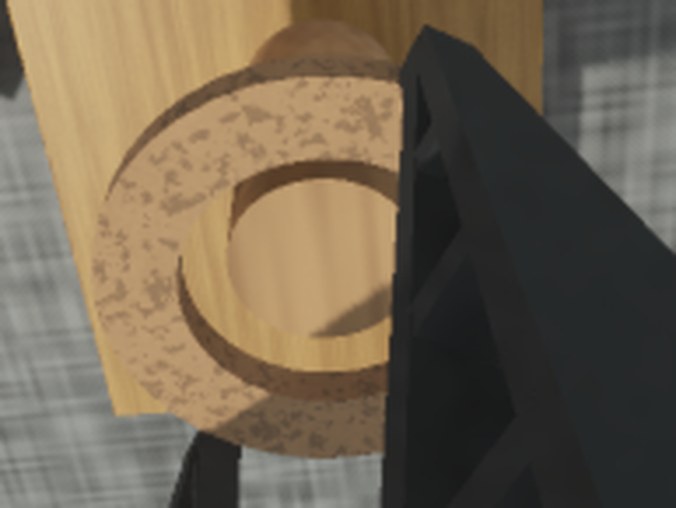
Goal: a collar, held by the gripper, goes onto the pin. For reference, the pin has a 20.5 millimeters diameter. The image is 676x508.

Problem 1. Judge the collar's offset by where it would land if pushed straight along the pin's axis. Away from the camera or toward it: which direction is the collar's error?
Toward the camera.
